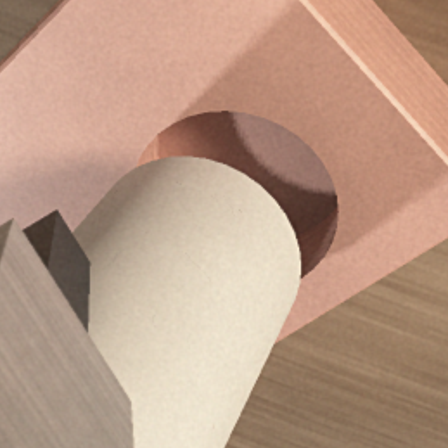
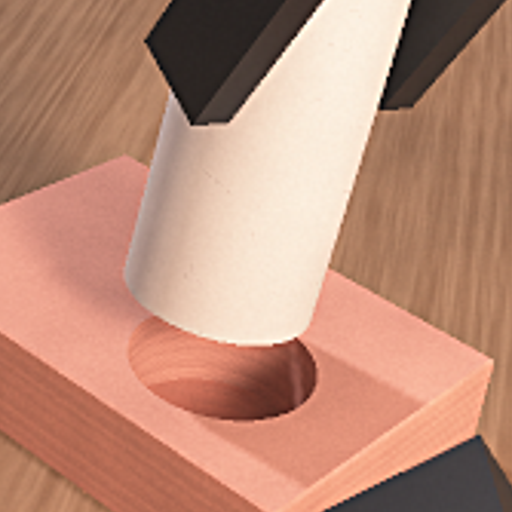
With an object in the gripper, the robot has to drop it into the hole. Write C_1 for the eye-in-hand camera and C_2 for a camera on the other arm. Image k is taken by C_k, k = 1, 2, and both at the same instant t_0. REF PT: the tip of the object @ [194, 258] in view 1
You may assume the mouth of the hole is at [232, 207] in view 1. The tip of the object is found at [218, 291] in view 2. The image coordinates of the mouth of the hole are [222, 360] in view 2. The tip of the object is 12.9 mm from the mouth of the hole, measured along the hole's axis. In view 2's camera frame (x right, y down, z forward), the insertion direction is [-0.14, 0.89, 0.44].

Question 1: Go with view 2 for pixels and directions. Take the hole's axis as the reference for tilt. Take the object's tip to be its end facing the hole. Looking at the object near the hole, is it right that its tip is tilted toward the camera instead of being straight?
Yes
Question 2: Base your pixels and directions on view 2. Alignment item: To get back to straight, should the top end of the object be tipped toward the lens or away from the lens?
The top end should be tipped 4.8° toward the lens.
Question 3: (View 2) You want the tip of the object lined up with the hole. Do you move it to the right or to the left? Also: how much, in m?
right, 0.003 m
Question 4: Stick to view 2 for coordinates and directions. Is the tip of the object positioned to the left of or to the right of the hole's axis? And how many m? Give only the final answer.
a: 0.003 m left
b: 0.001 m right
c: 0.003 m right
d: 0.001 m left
a
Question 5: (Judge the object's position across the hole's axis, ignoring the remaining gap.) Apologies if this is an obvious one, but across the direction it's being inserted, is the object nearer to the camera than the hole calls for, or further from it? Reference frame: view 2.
further
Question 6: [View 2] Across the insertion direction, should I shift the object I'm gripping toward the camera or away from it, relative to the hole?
I should shift it toward the camera.
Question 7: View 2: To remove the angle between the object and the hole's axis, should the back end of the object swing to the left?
yes
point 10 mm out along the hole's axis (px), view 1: [219, 238]
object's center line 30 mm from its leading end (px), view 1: [133, 350]
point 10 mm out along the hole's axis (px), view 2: [230, 316]
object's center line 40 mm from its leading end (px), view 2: [272, 99]
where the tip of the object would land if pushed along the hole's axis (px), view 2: [207, 348]
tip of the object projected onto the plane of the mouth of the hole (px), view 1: [211, 217]
